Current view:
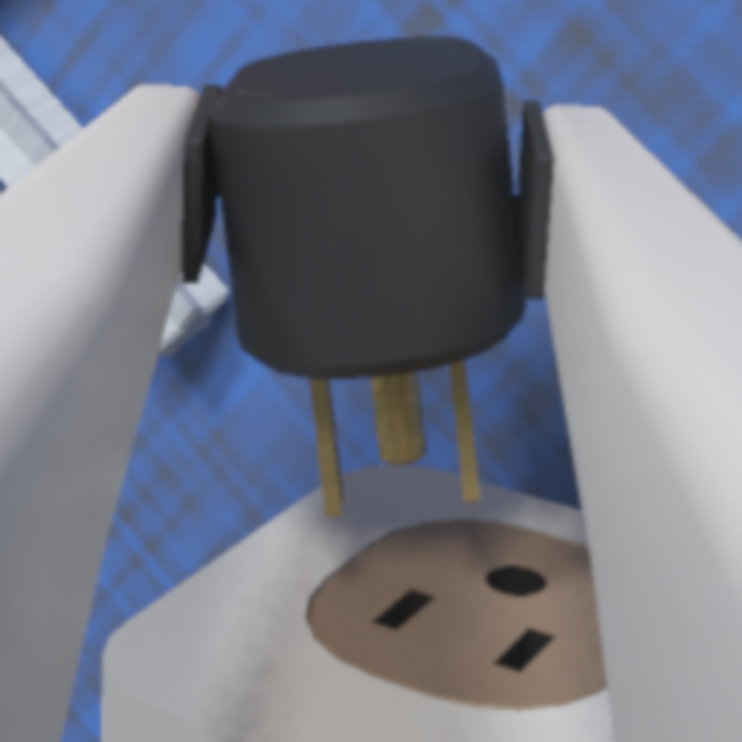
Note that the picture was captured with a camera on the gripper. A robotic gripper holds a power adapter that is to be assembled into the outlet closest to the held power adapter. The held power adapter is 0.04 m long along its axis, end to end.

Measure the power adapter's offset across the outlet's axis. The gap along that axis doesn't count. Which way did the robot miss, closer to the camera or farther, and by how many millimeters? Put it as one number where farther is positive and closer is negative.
+3 mm
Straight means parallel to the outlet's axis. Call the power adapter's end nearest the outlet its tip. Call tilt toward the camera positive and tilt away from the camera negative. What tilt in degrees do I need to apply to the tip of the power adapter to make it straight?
-5°
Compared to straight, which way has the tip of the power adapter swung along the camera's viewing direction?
Toward the camera
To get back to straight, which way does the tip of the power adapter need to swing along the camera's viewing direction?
Away from the camera
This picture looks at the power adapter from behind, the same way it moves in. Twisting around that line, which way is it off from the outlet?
Counterclockwise.
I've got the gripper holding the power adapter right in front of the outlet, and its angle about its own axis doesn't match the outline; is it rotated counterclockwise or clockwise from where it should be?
It's rotated 30° counterclockwise from where it should be.
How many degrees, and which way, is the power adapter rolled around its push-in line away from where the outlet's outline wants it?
30° counterclockwise.
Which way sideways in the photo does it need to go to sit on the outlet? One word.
right
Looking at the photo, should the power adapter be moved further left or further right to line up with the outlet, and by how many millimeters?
Further right, 9 mm
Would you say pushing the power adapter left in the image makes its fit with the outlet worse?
Yes
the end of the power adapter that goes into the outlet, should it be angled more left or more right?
left
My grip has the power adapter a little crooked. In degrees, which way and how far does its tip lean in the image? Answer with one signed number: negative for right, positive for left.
-10°
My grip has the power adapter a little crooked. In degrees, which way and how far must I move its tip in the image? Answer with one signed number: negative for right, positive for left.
10°
